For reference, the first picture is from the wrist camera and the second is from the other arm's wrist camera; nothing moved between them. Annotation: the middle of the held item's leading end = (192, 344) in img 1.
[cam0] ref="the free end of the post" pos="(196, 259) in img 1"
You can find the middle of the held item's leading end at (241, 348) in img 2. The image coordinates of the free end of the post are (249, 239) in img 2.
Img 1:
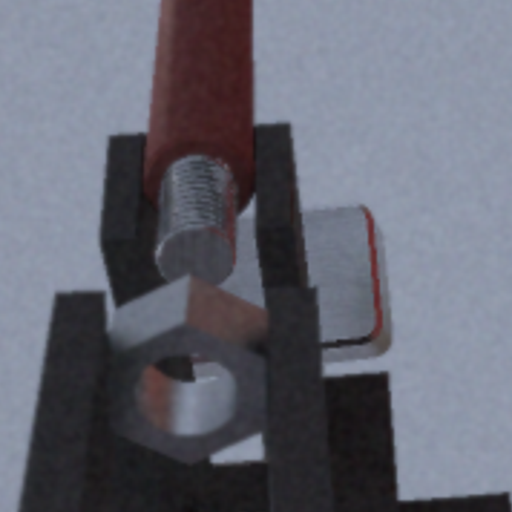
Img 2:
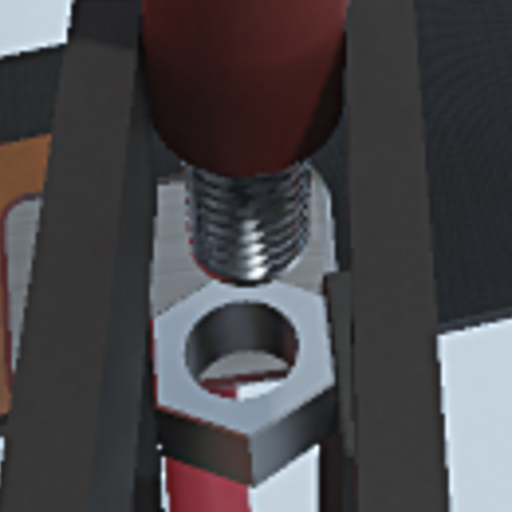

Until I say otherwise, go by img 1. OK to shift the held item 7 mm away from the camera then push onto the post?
No. Swing the held item's rear end 2° right, pivoting on its leading end. Then make that move, and guide it straight on.
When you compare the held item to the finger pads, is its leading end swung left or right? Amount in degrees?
right, 2°
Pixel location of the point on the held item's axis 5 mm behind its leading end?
(189, 373)
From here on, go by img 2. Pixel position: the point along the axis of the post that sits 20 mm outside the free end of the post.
(251, 375)
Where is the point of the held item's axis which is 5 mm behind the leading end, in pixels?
(244, 379)
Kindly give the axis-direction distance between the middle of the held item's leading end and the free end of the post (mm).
26 mm
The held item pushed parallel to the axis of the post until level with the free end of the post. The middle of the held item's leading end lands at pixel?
(238, 173)
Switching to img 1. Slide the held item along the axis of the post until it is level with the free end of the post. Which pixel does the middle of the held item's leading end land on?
(198, 213)
